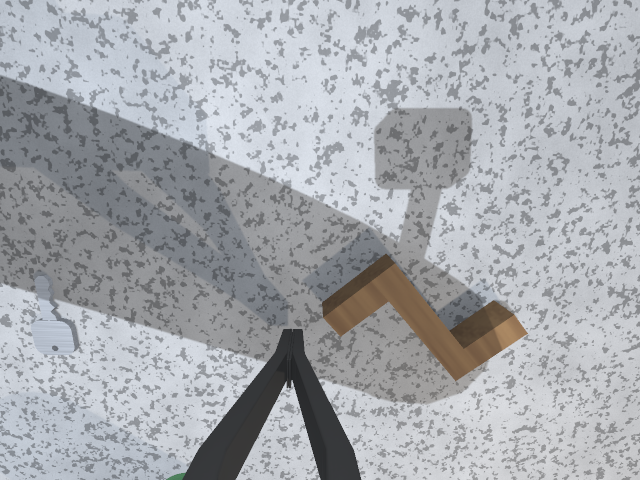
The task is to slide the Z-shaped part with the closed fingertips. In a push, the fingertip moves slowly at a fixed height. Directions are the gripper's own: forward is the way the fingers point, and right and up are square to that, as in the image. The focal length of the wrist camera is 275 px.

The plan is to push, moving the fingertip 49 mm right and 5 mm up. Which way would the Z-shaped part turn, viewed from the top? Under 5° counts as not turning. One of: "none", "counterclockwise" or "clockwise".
none

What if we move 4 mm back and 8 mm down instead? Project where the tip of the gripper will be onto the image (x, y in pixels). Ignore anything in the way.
[292, 357]

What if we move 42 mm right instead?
[361, 343]

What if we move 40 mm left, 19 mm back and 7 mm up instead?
[214, 350]

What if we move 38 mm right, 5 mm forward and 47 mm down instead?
[349, 400]
